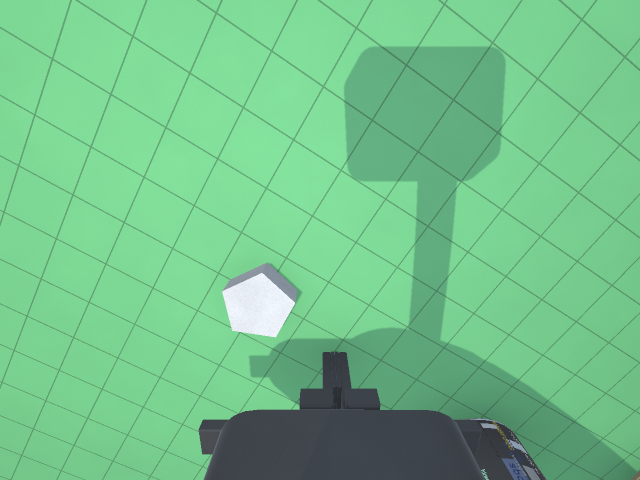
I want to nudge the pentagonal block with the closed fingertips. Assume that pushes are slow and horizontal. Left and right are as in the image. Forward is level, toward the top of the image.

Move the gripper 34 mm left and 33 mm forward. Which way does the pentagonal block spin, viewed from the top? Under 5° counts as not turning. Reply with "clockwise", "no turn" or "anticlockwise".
no turn

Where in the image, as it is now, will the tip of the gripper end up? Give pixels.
(276, 315)

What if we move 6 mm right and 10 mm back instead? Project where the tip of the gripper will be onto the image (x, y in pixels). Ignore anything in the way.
(343, 376)
